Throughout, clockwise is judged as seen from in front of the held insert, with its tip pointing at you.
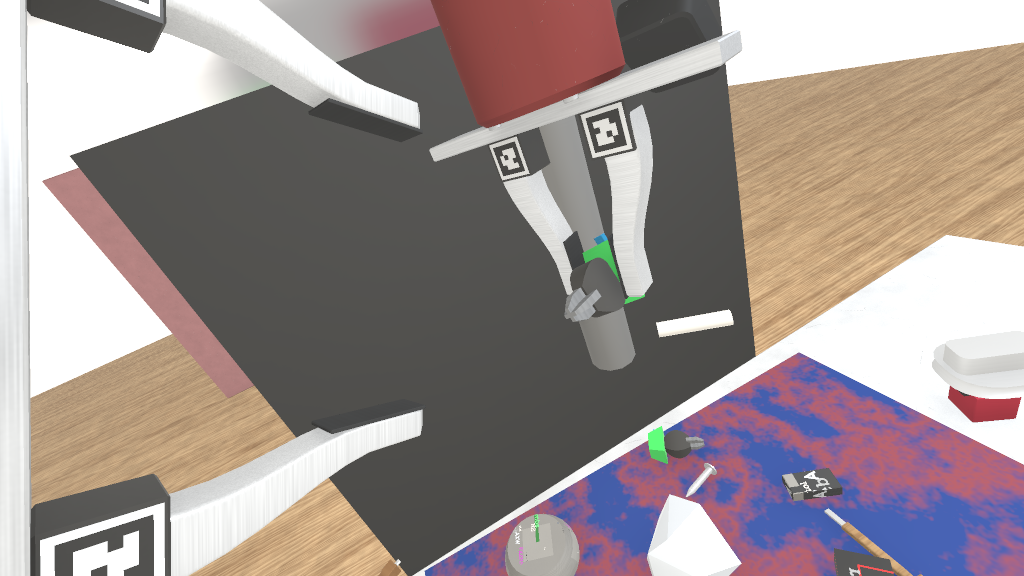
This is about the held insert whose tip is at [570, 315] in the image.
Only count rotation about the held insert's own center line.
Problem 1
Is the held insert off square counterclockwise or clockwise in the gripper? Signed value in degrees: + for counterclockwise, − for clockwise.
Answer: 21
